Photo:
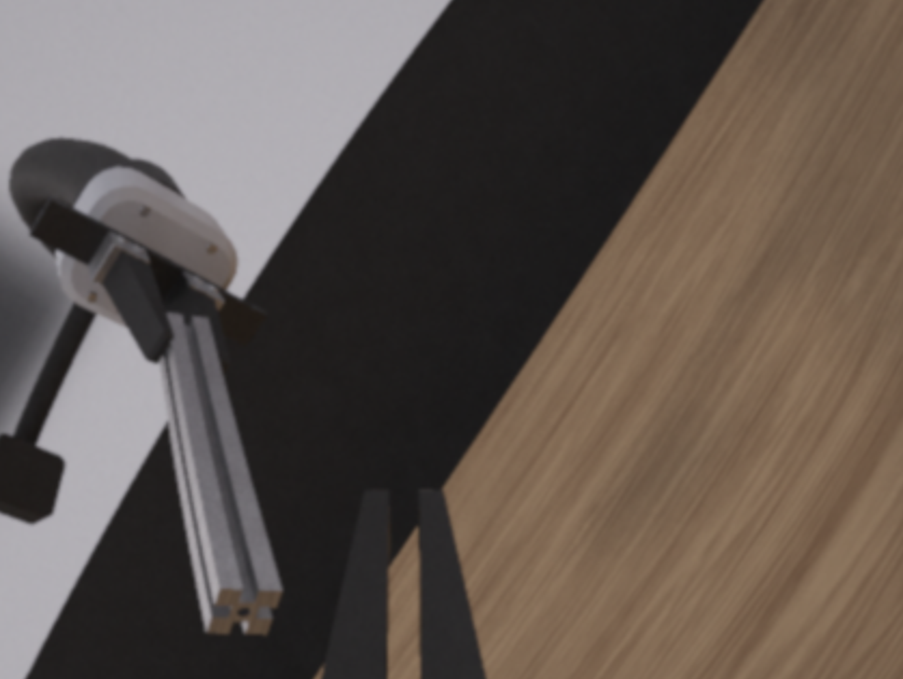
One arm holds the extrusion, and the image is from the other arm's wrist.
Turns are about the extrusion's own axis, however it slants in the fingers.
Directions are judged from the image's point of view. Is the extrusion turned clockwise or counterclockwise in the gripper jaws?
counterclockwise
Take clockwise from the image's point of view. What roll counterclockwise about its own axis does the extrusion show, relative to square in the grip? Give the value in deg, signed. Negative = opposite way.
21
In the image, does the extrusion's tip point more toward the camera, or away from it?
toward
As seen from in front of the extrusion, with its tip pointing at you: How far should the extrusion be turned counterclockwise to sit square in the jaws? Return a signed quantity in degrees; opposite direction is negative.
-21
